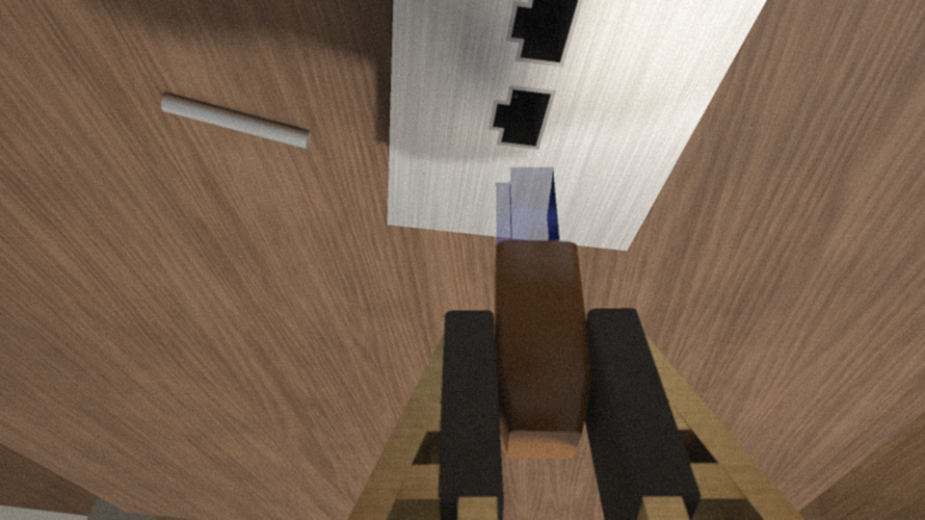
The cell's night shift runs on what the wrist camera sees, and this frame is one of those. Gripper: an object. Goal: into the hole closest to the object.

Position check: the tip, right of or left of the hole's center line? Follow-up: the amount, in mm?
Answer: 0.0 mm
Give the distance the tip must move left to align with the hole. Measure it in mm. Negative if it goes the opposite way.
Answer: 0.0
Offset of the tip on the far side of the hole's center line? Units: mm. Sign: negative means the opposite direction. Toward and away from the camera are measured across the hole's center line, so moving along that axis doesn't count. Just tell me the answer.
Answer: 0.0
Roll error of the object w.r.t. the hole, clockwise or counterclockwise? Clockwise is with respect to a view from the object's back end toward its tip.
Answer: Counterclockwise
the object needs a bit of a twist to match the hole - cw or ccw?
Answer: cw
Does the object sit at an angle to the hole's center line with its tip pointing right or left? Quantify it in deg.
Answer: 0°
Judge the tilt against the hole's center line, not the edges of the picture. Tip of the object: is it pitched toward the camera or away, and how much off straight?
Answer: Toward, 3°
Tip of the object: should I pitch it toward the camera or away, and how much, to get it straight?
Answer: Away, 3°
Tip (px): (529, 191)
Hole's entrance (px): (525, 118)
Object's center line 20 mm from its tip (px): (534, 296)
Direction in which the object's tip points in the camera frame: [0.04, -0.81, 0.59]
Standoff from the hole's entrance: 19.3 mm
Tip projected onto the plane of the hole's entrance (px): (525, 118)
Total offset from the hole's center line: 0.0 mm
